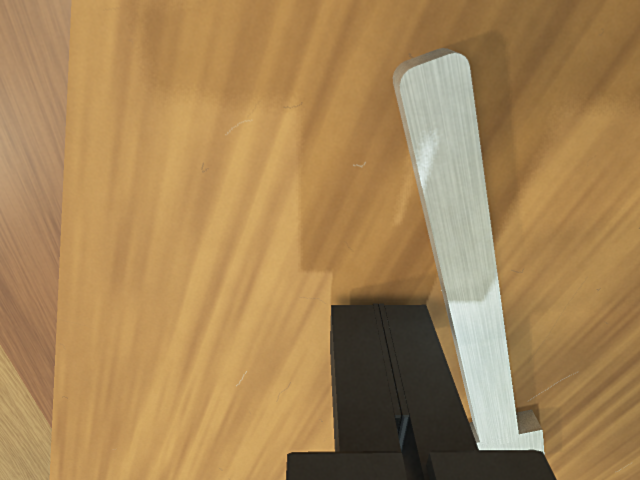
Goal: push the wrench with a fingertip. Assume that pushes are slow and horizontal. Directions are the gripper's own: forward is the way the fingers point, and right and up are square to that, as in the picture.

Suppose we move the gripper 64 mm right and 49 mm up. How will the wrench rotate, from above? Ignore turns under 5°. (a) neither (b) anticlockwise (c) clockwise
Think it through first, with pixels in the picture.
The push goes from [375, 323] to [626, 188].
In the picture, it goes mostly right.
The center of mass is at [480, 352].
The push's line passes above the center of mass.
Pushing right, above the center of mass, turns it clockwise.
Answer: c

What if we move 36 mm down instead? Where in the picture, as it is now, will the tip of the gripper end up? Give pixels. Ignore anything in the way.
[367, 391]
